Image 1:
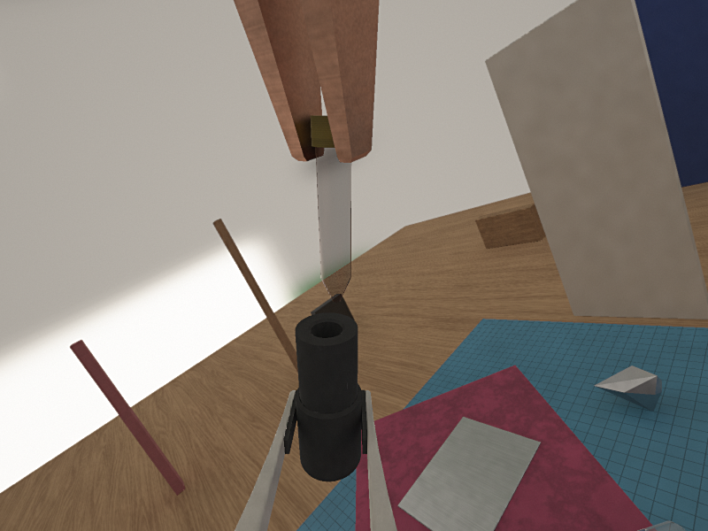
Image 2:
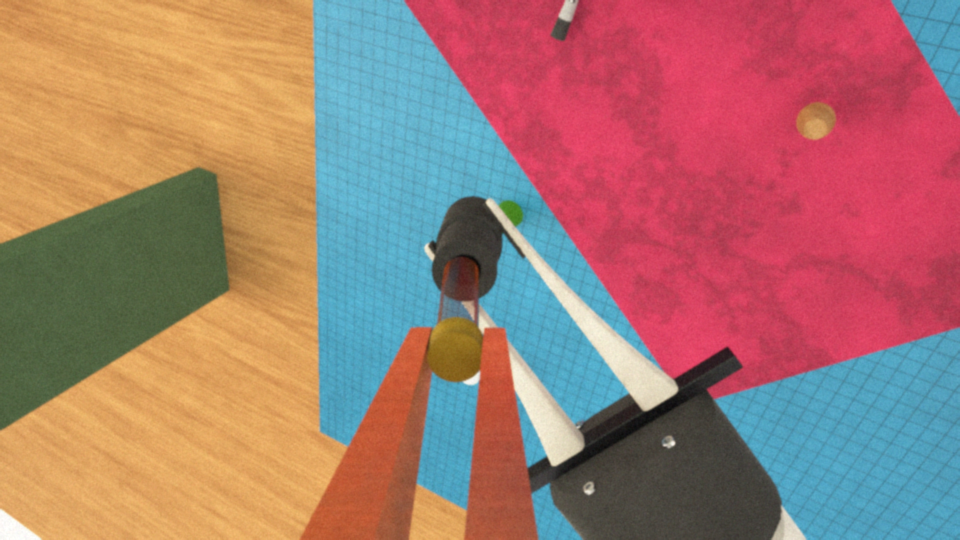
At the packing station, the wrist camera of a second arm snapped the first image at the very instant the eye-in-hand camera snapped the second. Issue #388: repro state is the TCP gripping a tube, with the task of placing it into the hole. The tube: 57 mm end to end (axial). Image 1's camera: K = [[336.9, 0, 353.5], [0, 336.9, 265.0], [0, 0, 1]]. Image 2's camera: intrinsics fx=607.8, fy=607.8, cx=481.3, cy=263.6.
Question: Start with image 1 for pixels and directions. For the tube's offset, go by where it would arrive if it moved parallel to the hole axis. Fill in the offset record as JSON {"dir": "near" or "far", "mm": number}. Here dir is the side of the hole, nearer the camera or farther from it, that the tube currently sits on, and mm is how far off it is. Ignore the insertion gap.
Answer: {"dir": "far", "mm": 4.3}
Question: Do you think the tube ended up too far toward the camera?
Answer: No
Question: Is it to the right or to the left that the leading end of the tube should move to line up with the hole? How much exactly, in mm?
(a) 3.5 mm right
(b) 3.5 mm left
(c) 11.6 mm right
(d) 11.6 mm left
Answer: b
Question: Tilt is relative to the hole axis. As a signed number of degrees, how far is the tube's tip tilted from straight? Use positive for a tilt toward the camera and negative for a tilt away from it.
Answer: -4°
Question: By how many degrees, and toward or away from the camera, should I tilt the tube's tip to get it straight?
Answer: 4 degrees, toward the camera.
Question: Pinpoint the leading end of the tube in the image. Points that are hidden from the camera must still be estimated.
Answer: (336, 300)
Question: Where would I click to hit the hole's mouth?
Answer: (326, 327)
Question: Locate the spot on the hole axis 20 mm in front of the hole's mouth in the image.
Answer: (324, 272)
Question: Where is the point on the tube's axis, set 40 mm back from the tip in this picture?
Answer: (334, 180)
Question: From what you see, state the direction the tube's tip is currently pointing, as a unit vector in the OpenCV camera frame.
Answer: [0.00, 0.91, 0.41]
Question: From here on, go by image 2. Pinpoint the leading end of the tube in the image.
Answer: (461, 262)
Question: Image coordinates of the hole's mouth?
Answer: (464, 271)
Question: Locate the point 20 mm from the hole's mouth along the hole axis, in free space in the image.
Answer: (460, 294)
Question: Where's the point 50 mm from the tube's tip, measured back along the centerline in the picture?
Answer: (456, 342)
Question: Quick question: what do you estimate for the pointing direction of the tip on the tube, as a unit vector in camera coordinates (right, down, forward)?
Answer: [-0.01, -0.36, 0.93]
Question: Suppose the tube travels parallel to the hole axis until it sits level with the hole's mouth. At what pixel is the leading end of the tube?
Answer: (463, 254)
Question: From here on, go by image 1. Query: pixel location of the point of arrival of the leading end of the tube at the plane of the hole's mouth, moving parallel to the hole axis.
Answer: (336, 320)
